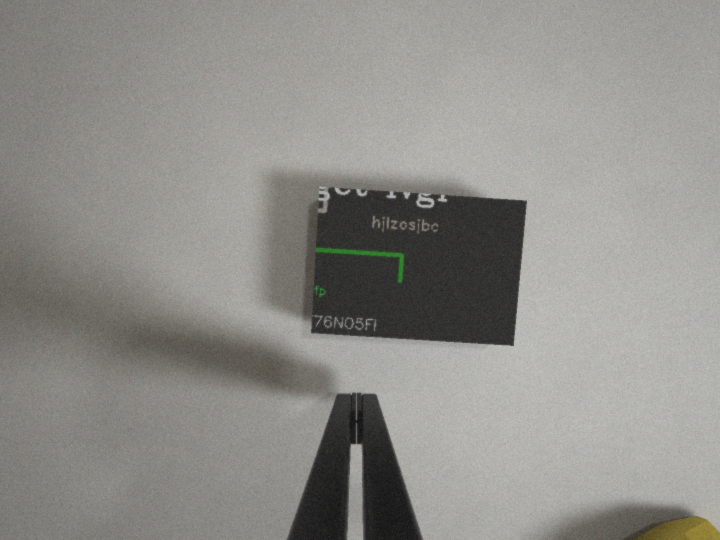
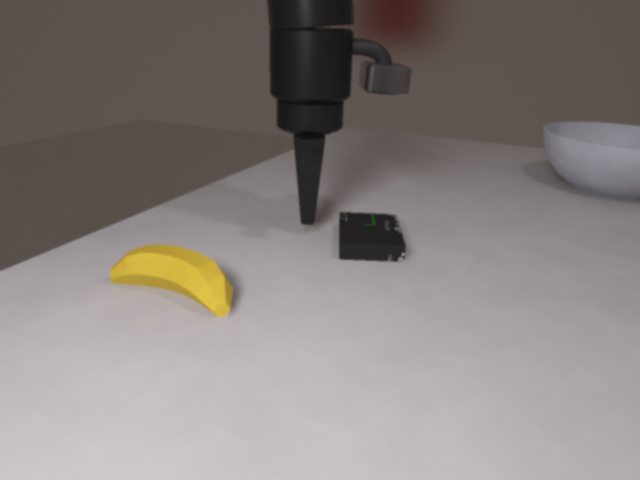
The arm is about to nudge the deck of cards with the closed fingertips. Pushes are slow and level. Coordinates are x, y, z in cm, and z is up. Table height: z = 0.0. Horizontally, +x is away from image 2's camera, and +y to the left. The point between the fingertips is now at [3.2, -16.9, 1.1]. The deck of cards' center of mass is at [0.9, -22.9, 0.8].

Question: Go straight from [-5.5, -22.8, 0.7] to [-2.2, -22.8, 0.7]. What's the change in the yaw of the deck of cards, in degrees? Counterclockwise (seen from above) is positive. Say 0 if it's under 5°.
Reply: 0
